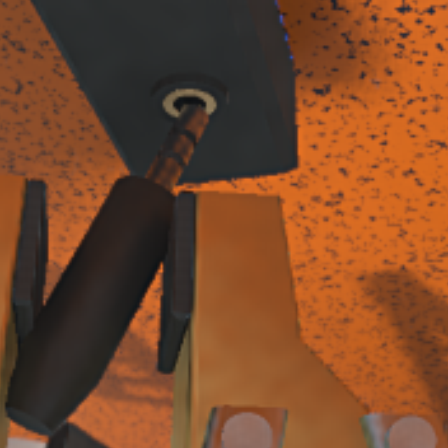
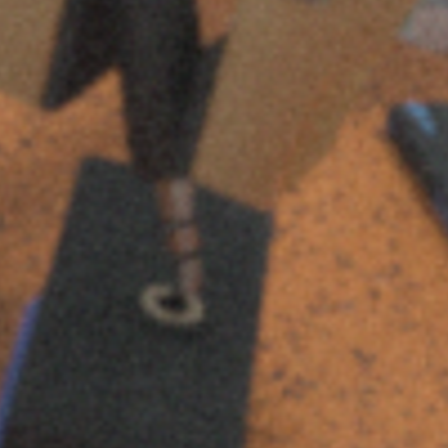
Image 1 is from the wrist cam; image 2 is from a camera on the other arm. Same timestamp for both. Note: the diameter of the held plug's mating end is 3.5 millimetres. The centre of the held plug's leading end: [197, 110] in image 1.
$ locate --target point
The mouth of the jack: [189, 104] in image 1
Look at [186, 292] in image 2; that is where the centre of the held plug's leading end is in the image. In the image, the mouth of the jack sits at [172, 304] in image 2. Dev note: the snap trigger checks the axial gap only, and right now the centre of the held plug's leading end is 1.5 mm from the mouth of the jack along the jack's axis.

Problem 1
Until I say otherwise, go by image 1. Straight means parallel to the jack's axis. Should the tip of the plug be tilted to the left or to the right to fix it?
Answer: The tip should be tilted to the left.
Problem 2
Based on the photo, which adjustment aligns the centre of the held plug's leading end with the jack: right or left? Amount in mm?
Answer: left, 1 mm
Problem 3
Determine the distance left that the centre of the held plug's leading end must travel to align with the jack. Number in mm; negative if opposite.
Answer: 1
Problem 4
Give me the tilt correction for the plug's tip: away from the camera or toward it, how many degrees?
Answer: Toward the camera, 3.7°
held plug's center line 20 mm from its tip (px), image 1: [126, 243]
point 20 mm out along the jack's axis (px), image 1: [184, 252]
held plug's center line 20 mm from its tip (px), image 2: [166, 112]
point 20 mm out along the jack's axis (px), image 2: [216, 142]
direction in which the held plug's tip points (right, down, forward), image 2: [0.13, 0.93, 0.34]
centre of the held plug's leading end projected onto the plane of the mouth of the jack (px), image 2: [183, 304]
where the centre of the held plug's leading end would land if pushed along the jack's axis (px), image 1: [197, 100]
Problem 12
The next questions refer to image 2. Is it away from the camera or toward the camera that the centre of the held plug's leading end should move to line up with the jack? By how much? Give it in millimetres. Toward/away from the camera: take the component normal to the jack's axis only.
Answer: toward, 1 mm
